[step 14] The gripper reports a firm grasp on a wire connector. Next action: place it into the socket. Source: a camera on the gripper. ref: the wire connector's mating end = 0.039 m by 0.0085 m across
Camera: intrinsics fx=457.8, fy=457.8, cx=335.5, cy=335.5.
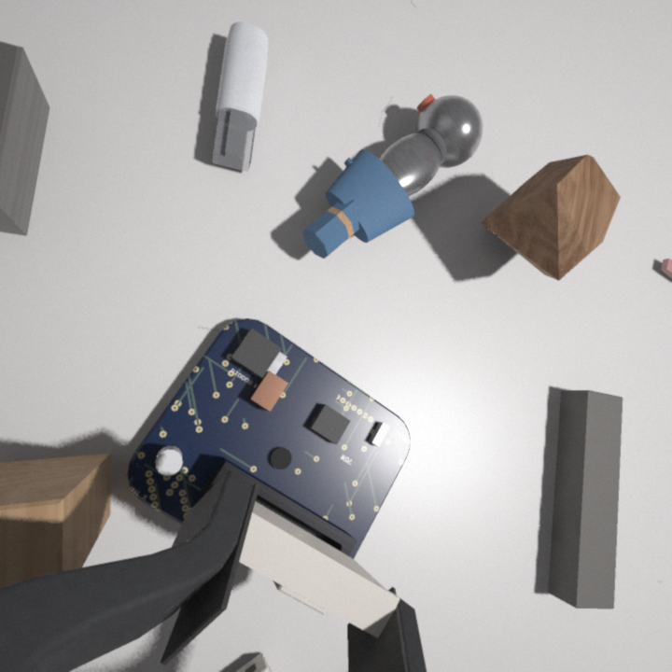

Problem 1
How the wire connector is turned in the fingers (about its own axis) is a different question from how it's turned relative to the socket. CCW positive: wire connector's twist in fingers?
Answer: +6°
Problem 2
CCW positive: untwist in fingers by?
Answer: -6°
